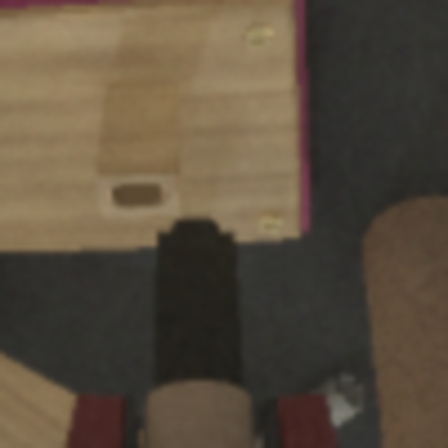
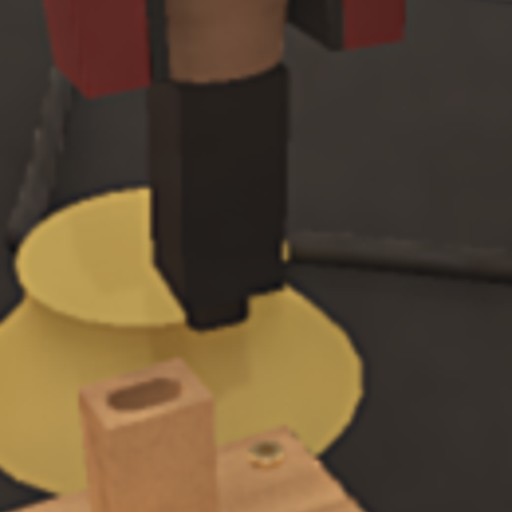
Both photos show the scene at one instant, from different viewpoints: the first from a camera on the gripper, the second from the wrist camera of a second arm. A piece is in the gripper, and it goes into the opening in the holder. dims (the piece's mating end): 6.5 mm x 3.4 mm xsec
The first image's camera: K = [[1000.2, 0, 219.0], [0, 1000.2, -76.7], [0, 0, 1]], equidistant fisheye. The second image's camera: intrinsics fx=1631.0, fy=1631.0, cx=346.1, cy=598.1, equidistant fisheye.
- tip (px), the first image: [195, 226]
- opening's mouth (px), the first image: [138, 196]
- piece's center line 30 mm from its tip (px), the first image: [199, 418]
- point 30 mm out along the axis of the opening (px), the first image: [128, 369]
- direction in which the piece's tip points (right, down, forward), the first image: [-0.03, -0.50, 0.86]
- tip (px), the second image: [217, 319]
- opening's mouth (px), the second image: [145, 392]
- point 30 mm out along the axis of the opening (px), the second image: [126, 110]
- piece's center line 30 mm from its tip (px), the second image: [216, 34]
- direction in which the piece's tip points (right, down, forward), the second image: [-0.04, 0.71, 0.70]
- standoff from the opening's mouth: 6.2 mm
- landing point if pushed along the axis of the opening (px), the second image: [219, 372]
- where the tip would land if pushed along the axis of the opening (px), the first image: [195, 194]

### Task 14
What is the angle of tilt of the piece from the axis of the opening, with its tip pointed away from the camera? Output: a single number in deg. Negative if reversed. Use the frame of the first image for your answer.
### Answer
-2.7

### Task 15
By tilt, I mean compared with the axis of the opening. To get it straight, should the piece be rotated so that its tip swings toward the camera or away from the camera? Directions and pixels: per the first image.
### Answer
Away from the camera

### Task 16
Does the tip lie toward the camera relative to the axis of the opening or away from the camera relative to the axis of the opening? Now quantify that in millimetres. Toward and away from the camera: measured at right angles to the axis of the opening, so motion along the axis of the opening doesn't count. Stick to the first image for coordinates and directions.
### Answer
toward, 0.6 mm

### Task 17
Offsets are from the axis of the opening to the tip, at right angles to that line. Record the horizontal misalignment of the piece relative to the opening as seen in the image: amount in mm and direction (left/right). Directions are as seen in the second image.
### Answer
7.3 mm right

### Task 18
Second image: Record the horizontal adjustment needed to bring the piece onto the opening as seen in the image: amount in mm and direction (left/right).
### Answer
7.3 mm left
